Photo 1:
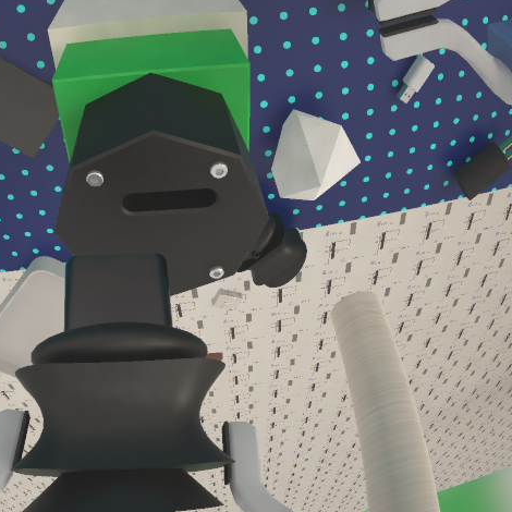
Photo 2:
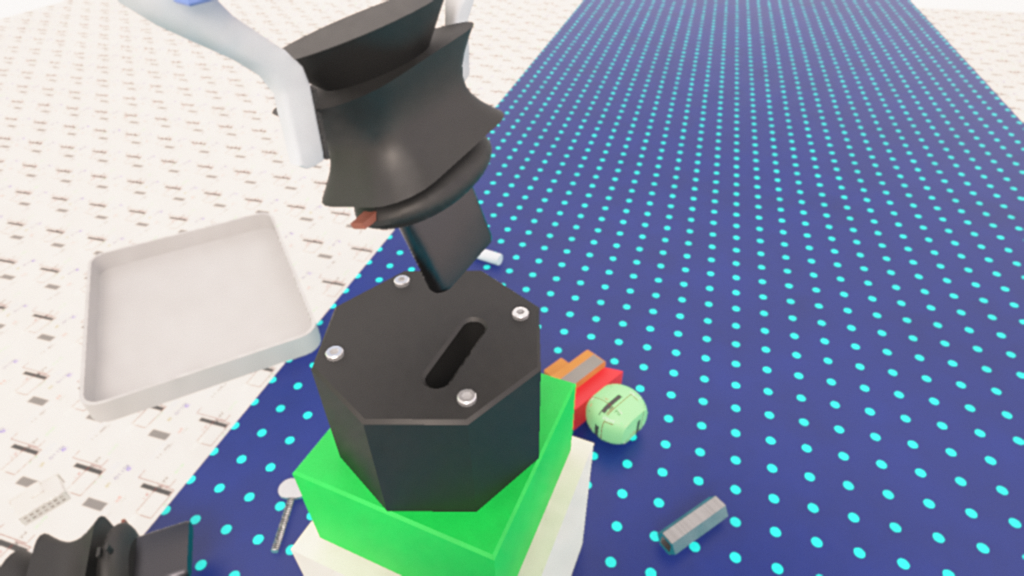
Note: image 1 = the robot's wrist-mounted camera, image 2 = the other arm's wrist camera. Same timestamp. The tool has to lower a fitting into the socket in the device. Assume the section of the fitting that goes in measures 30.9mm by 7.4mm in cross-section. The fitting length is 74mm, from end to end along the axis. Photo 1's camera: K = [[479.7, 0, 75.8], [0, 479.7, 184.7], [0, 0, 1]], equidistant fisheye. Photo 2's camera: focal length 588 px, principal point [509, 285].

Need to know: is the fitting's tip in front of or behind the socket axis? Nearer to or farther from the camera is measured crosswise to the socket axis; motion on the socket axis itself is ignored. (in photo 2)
behind
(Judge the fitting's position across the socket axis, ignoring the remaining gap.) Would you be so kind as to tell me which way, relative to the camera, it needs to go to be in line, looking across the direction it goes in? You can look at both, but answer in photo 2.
Toward the camera
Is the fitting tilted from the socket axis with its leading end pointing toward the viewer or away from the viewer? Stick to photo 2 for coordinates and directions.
toward
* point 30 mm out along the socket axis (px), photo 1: [172, 269]
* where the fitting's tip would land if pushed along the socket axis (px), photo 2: [467, 312]
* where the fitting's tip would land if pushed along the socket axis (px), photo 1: [119, 217]
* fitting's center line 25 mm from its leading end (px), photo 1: [118, 337]
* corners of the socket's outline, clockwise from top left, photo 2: [467, 317], [488, 323], [443, 388], [420, 381]
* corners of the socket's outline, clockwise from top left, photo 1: [121, 196], [215, 190], [215, 208], [124, 214]
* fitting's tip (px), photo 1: [115, 260]
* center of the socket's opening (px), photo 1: [169, 202]
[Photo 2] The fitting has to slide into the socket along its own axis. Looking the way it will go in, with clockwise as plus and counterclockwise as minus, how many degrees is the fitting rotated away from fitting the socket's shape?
+7°
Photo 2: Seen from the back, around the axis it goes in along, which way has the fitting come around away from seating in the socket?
Clockwise
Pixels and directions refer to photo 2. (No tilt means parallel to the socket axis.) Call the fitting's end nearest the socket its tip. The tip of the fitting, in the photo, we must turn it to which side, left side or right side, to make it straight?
left
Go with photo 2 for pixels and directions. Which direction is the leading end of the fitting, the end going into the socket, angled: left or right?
right
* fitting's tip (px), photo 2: [462, 263]
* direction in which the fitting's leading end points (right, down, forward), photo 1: [0.01, -0.79, 0.61]
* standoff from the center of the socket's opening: 20 mm
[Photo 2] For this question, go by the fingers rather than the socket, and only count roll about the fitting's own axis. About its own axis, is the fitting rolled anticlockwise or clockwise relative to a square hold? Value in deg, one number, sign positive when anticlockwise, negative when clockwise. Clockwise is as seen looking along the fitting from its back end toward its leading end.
-1
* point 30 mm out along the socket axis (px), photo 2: [447, 273]
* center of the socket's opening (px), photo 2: [456, 350]
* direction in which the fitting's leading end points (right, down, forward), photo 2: [0.31, 0.78, 0.55]
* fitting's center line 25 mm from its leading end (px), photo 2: [432, 194]
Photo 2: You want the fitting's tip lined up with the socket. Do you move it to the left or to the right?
left
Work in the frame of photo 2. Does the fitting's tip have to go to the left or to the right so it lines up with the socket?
left
